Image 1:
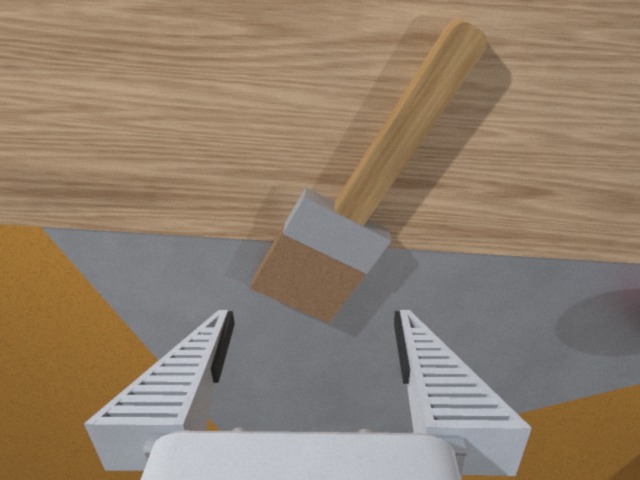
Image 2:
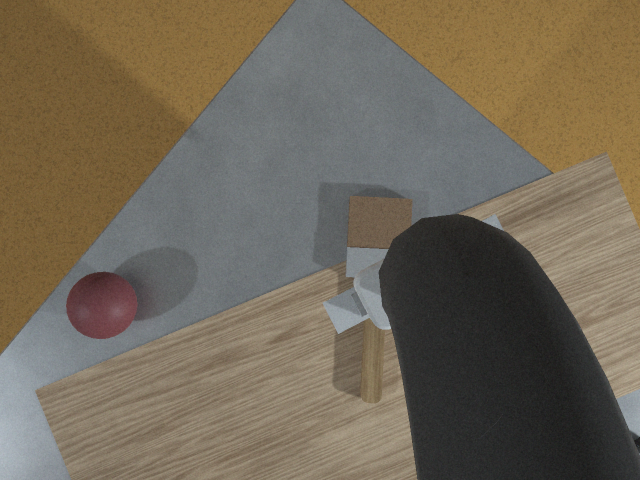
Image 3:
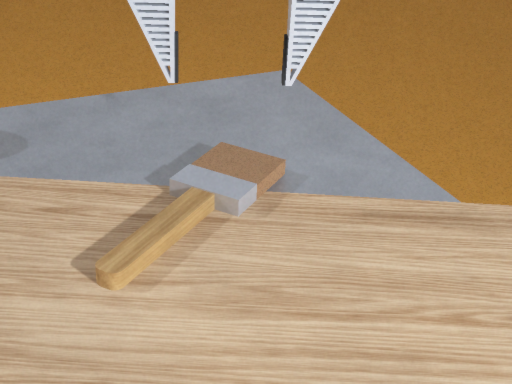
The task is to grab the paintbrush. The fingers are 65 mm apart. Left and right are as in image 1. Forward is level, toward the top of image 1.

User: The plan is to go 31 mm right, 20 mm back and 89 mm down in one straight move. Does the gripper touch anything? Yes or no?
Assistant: Yes
